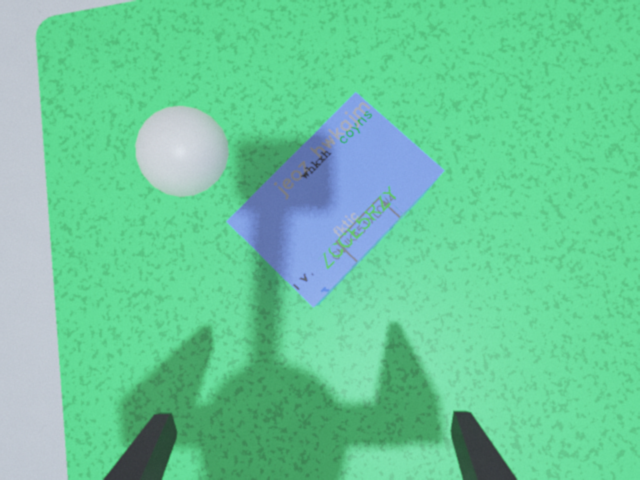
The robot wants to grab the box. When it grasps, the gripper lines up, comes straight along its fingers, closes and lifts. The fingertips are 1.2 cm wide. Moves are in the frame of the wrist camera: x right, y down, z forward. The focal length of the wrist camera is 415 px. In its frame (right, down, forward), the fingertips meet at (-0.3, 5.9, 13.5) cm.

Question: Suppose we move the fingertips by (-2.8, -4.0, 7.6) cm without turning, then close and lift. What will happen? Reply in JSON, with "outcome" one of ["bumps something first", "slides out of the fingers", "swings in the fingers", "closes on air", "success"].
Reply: {"outcome": "bumps something first"}

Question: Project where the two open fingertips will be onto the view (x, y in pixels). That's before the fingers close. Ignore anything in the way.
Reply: (171, 279) and (347, 275)

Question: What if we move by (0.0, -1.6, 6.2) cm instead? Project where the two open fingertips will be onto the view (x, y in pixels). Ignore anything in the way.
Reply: (219, 332) and (409, 329)
